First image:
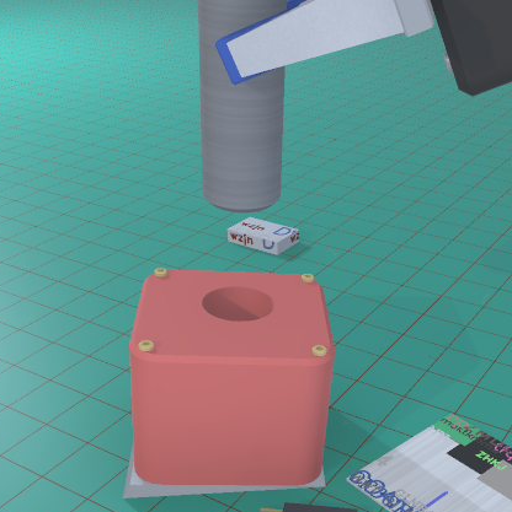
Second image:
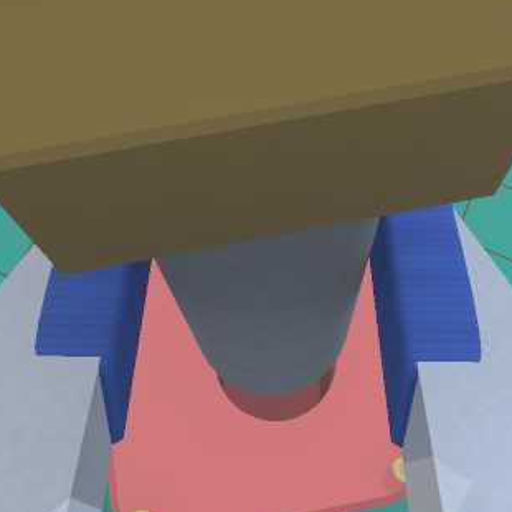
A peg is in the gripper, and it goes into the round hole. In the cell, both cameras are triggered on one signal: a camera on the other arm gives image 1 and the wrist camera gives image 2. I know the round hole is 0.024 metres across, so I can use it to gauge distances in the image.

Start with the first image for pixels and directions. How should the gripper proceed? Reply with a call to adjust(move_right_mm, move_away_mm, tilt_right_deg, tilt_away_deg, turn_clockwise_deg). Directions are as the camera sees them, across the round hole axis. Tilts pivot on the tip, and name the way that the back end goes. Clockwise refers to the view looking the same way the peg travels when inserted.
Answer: adjust(0.2, 1.4, 2, 2, 0)
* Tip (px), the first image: x=241, y=199
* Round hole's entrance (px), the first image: x=238, y=303
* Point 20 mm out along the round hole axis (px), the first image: x=240, y=248
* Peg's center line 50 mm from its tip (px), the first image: x=242, y=29
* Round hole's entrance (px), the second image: x=275, y=357
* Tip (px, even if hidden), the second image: x=271, y=317
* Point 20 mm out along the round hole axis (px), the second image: x=278, y=338
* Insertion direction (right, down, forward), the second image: [-0.03, 0.41, 0.91]
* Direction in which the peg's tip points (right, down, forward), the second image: [0.01, 0.43, 0.90]
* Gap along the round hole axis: 37.2 mm
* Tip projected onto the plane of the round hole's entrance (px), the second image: x=268, y=357
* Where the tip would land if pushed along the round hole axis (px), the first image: x=237, y=305
